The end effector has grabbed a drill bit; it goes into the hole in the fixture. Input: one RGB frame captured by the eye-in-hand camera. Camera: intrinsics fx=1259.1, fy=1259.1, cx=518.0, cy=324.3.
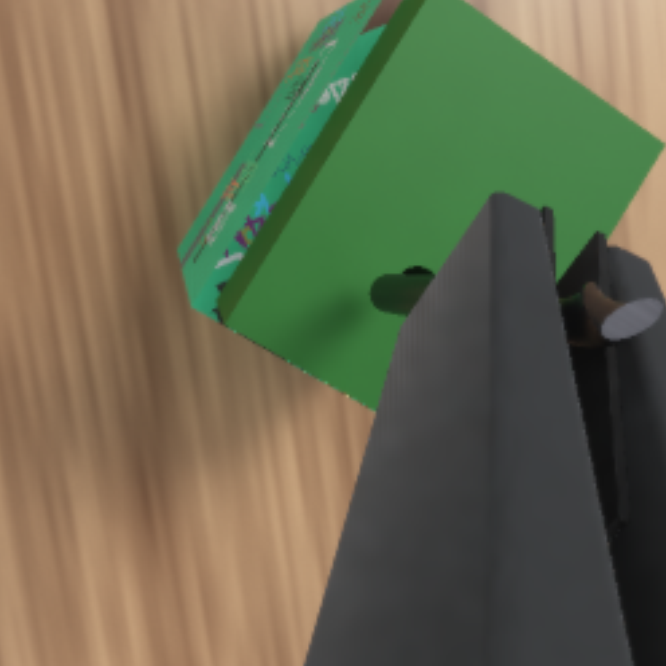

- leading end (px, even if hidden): [388, 293]
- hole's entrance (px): [417, 288]
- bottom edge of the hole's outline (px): [417, 311]
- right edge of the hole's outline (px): [439, 287]
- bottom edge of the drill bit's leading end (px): [388, 308]
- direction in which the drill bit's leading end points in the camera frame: [-0.31, -0.05, 0.95]
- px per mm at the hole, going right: 8.2
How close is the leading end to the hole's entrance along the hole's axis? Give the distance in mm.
Hard to tell when looking along the axis: roughly 3 to 19 mm. A side view would settle it.
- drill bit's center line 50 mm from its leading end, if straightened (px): [509, 378]
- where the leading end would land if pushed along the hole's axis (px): [374, 284]
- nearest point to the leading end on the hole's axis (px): [432, 298]
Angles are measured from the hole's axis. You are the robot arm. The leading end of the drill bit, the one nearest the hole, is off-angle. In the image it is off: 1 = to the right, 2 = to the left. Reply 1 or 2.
2
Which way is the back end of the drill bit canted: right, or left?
It's canted right.
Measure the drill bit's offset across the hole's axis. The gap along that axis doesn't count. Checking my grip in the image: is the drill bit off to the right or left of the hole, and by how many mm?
Left, 5.1 mm
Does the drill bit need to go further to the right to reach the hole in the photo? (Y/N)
Y
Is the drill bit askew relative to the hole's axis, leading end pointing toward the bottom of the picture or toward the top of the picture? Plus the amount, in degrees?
down, 6 deg
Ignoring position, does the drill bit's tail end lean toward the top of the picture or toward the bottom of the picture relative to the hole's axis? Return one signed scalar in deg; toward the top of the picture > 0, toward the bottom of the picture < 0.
6
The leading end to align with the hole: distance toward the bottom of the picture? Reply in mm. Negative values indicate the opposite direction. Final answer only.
0.7
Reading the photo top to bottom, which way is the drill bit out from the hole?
Toward the top
